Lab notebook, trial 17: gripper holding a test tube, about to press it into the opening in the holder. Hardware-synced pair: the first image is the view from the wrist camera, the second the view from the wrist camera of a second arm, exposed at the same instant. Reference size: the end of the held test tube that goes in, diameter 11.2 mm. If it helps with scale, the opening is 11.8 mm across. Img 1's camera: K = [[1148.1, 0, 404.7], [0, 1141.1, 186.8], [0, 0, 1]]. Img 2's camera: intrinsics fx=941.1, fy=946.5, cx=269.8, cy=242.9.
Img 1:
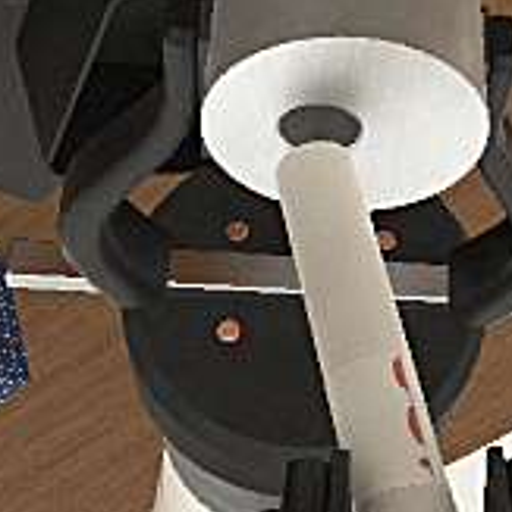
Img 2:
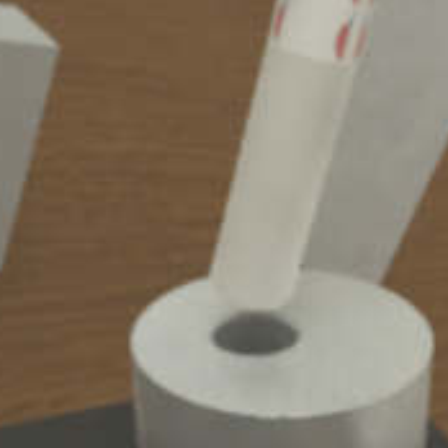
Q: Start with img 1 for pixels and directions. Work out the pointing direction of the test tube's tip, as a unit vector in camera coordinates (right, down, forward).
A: [-0.25, -0.80, 0.54]
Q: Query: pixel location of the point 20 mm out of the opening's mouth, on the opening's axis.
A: (314, 251)
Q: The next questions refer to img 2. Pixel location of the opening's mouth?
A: (254, 332)
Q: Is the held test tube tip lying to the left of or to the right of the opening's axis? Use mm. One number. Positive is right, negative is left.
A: -0.8
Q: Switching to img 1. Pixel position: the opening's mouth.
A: (319, 132)
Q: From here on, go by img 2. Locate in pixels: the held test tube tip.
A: (248, 291)
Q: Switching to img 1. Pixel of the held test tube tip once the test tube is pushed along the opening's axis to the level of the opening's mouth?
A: (314, 130)
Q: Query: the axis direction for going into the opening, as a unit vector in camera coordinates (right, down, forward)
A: [-0.01, -0.82, 0.57]
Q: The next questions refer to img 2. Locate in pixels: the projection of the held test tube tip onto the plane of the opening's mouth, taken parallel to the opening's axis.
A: (249, 330)
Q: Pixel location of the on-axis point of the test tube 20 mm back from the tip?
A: (285, 152)
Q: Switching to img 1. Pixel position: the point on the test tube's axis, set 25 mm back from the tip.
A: (354, 317)
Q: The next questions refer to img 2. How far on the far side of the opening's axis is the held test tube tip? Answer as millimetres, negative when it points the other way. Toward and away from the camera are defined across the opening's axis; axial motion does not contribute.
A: 0.5
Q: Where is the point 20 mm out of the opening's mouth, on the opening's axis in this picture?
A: (253, 194)
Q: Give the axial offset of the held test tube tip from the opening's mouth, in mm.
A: 5.9 mm
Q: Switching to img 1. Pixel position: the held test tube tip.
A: (312, 163)
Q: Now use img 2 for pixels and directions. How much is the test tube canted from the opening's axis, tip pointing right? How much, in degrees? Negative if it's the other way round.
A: -14
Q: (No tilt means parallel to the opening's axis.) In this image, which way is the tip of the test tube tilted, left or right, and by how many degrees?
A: Left, 14 degrees
